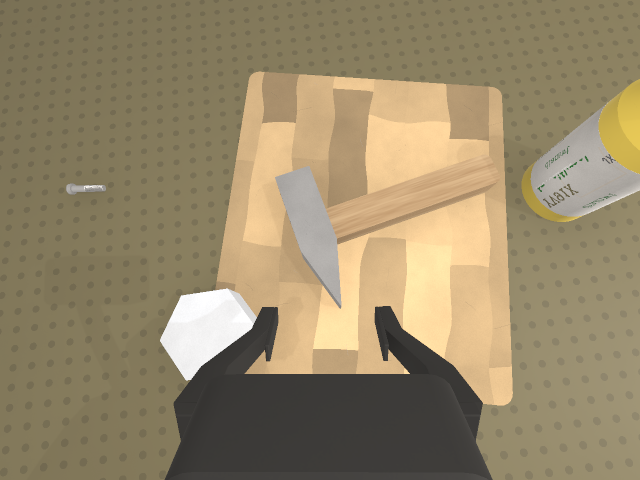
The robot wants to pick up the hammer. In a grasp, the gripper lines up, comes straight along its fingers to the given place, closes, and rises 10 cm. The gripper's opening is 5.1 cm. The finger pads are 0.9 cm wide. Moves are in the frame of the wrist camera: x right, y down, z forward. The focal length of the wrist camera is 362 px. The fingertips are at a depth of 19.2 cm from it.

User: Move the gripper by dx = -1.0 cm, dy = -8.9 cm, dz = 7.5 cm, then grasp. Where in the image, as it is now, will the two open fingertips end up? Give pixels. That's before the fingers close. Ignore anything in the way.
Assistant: (276, 173) and (345, 172)

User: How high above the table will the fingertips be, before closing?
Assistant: 5.2 cm

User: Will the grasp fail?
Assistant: Yes.

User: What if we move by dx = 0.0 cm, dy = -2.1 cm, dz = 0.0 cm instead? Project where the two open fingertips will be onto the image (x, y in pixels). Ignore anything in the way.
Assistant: (278, 275) and (374, 274)

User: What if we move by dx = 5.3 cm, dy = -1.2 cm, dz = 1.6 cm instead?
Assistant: (373, 288) and (463, 287)
